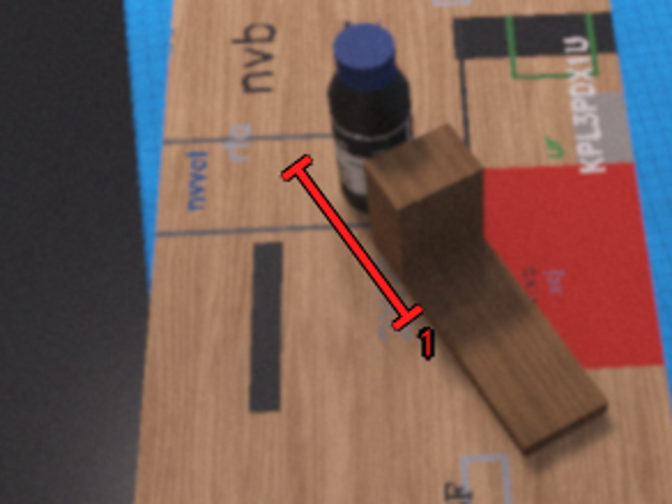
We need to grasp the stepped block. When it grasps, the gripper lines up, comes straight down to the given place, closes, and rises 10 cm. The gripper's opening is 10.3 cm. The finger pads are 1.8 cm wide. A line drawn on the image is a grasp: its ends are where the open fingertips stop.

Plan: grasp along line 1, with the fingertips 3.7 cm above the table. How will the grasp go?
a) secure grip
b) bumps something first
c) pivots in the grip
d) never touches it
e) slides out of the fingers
d
